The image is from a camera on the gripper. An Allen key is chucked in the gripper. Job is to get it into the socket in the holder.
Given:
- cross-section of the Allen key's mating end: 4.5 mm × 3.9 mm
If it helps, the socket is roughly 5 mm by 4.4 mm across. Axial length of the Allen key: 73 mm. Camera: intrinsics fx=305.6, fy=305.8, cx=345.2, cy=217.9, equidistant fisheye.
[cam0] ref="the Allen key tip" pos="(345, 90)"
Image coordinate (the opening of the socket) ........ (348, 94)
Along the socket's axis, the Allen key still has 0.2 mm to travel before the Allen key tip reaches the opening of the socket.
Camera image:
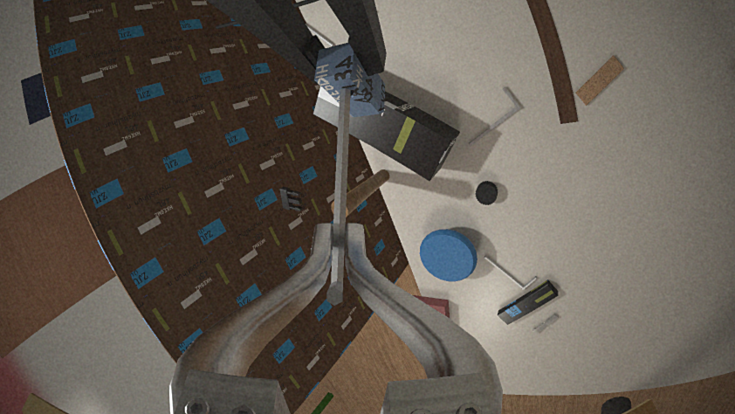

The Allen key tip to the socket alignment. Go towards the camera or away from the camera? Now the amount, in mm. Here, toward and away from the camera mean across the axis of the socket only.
Away, 2.8 mm
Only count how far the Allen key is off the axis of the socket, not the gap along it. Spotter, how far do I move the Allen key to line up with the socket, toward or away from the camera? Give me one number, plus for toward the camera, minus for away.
-2.8 mm
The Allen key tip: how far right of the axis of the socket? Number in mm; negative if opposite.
-1.2
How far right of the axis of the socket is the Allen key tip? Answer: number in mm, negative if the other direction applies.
-1.2
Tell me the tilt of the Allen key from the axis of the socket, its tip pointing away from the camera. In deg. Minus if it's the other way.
0
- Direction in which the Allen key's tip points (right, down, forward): [0.04, -0.99, 0.12]
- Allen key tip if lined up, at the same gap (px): (348, 94)
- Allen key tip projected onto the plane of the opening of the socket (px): (345, 90)
